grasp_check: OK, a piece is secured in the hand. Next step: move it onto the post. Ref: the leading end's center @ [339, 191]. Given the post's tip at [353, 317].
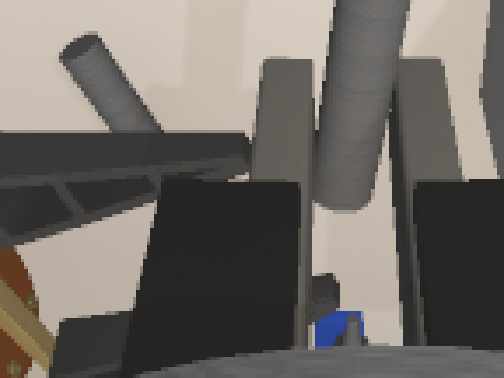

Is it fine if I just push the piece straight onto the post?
No. Swing the piece's rear end 5.4° left, pivoting on its leading end. Move the piece 4 mm right. Then guide it straight on.
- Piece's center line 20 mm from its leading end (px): [353, 110]
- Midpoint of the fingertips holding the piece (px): [351, 103]
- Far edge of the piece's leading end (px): [341, 170]
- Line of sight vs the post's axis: 39.2°
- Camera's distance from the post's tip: 20.3 cm
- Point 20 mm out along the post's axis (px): [357, 258]
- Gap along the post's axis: 39 mm
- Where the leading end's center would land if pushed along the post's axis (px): [334, 316]
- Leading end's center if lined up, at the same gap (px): [361, 192]
